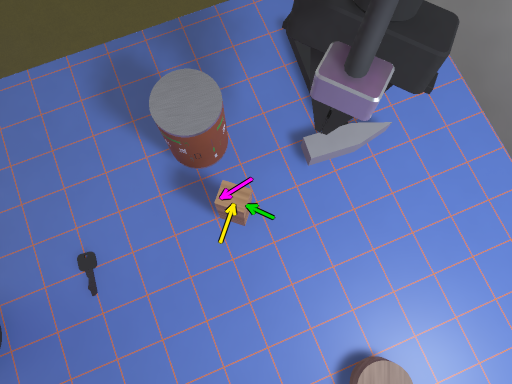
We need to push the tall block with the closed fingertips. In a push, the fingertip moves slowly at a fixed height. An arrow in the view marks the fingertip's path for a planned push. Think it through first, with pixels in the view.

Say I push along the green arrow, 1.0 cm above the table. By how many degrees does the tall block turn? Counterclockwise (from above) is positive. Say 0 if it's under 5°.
Center of mass: (234, 204)
Path: (273, 217) to (247, 206)
Looking along the push, its line passes 1.1 cm right of the center of mass.
Pushing on the right turns it counterclockwise.
Answer: 37
